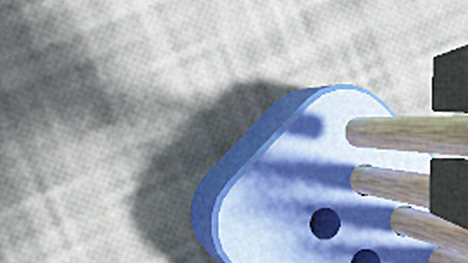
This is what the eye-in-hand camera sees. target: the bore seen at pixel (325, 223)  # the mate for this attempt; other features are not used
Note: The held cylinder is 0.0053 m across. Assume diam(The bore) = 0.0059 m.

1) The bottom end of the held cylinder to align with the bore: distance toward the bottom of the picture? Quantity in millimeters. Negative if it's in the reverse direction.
+17
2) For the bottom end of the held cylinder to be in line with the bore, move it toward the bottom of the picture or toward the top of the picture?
down
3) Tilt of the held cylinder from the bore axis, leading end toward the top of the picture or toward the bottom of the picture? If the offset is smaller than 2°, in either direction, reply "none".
none
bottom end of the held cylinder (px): (359, 132)
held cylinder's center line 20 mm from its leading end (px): (405, 133)
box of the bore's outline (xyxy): [309, 207, 340, 239]
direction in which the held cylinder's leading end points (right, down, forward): [-0.26, 0.03, 0.97]
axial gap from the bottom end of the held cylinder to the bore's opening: 10 mm
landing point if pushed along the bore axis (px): (340, 131)
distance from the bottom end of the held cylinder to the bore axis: 17 mm
